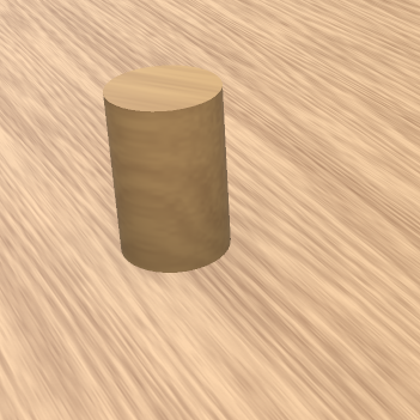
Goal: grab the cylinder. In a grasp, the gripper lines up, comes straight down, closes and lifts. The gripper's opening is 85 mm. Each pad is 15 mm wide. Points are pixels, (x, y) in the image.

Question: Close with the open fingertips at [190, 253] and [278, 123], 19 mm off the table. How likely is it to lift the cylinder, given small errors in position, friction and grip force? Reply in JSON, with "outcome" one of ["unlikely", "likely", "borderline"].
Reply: {"outcome": "borderline"}
